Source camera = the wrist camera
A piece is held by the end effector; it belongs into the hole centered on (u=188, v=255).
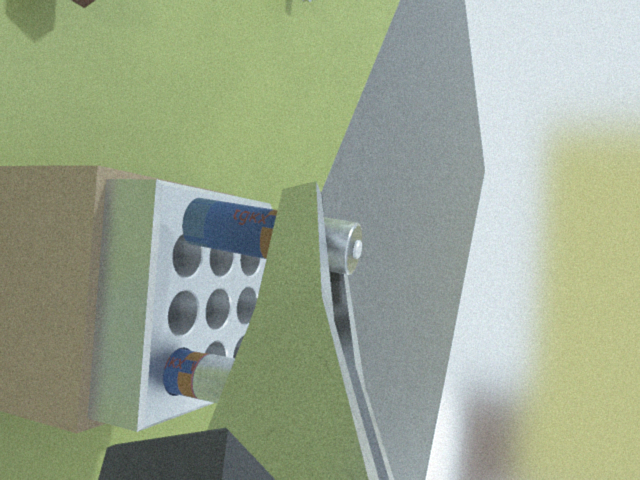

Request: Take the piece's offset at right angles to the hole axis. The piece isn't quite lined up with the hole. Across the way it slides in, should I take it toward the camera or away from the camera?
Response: away
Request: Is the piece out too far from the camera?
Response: No
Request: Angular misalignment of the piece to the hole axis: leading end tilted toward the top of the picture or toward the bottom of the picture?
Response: Up
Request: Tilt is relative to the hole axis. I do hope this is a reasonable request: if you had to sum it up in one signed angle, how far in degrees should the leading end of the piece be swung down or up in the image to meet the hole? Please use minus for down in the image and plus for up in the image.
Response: -6°
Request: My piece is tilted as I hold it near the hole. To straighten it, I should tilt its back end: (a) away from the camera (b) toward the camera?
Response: b
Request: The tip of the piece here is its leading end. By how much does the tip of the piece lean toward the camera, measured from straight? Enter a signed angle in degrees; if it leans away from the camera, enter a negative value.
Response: 6°
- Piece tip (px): [195, 221]
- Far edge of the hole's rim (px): [202, 255]
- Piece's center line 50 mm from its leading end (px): [354, 249]
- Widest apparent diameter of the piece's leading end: 48 px
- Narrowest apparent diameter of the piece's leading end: 26 px
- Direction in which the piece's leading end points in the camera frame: [-0.93, -0.16, 0.32]
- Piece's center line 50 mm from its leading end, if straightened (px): [350, 228]
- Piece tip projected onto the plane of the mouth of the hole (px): [165, 219]
